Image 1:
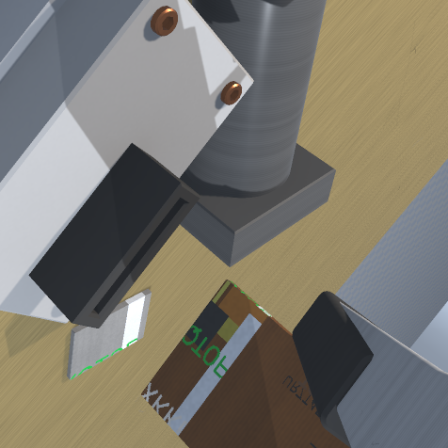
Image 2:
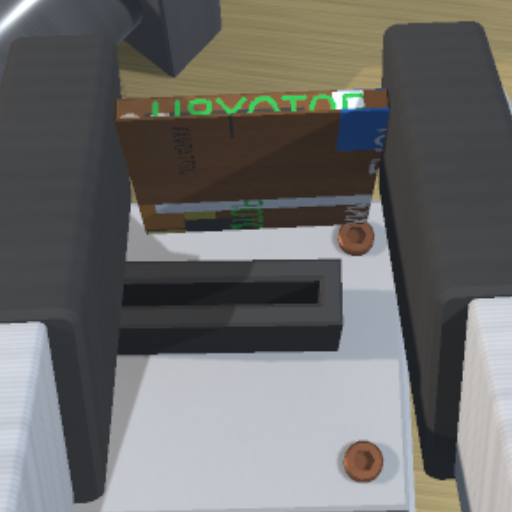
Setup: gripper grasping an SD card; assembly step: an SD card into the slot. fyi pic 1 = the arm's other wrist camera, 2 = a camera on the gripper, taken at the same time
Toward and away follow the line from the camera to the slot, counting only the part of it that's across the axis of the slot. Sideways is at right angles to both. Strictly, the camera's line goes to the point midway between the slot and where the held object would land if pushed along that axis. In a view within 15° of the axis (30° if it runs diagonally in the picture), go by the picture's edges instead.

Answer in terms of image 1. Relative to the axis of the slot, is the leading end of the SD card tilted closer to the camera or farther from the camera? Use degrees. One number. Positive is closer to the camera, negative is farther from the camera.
0.0
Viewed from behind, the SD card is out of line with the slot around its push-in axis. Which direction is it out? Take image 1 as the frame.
Counterclockwise
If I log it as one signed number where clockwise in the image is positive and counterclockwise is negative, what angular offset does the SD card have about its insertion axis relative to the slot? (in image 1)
-2.1°
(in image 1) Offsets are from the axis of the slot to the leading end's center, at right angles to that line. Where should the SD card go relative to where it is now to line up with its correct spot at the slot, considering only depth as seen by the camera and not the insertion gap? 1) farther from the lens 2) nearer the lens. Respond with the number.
2
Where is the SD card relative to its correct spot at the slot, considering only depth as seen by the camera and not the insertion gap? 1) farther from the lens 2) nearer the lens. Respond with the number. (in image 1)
1
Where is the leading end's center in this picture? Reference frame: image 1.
(186, 336)
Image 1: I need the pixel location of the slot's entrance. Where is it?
(139, 258)
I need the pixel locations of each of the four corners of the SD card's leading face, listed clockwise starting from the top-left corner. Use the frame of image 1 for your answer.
(226, 278), (231, 280), (146, 393), (140, 393)
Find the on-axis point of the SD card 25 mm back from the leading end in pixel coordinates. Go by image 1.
(296, 445)
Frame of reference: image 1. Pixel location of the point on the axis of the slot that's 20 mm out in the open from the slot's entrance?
(218, 333)
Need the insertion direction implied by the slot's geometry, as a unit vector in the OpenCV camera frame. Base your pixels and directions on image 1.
[-0.69, -0.52, 0.50]
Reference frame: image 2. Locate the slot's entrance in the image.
(215, 292)
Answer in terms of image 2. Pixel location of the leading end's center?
(257, 220)
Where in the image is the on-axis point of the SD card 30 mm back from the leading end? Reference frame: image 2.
(253, 112)
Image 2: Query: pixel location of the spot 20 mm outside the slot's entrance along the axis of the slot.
(208, 240)
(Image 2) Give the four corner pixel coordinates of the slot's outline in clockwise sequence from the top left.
(111, 282), (319, 279), (320, 302), (109, 305)
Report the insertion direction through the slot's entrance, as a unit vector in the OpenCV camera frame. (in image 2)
[-0.06, 0.46, 0.89]
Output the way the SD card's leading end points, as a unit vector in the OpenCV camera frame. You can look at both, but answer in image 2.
[-0.06, 0.46, 0.89]
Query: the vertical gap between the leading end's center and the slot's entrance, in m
0.0141 m
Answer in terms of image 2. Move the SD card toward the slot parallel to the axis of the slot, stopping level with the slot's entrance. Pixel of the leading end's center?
(258, 258)
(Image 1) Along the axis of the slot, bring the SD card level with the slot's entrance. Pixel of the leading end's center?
(134, 285)
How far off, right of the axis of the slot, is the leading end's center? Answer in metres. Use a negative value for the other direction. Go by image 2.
0.0054
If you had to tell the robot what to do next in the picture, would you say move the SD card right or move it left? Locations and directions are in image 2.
I'd say move it left.
